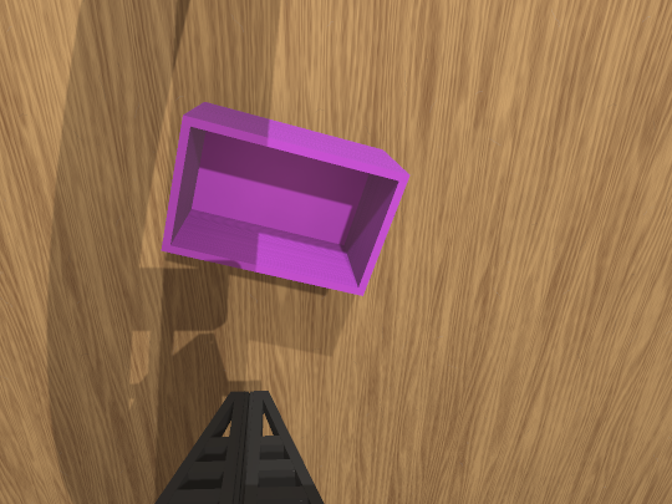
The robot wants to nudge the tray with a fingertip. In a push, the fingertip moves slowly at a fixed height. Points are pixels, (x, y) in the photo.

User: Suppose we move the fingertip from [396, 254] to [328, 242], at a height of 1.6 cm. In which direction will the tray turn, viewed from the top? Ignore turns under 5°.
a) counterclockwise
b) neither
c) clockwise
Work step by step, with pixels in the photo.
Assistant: In the photo, it goes mostly left.
The center of mass is at [281, 193].
The push's line passes below the center of mass.
Pushing left, below the center of mass, turns it clockwise.
Answer: c
